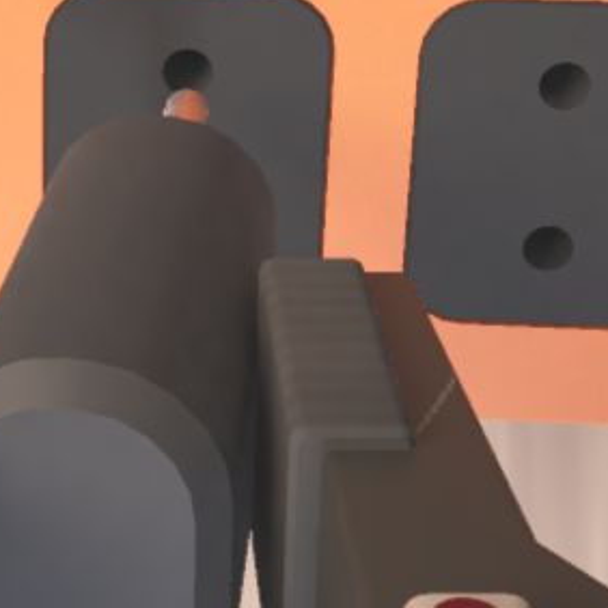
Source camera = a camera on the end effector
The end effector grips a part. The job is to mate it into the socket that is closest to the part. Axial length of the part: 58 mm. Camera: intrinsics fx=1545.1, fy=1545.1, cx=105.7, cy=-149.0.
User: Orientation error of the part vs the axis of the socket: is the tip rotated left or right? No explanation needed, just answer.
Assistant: right
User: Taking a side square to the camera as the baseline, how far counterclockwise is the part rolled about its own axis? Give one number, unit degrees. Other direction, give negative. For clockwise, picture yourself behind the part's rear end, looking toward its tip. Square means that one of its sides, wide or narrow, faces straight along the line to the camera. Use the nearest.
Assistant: 13
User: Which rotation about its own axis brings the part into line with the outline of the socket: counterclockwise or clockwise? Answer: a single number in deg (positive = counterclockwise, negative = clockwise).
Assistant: -1
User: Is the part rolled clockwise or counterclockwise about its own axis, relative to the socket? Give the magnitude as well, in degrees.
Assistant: counterclockwise, 1 degree
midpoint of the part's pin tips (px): [187, 192]
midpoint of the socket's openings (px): [185, 154]
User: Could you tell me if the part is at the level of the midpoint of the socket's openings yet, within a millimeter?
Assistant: no
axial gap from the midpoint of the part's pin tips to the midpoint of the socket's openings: 9 mm
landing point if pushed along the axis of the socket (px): [187, 154]
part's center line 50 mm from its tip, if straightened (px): [185, 529]
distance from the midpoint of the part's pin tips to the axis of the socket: 0 mm
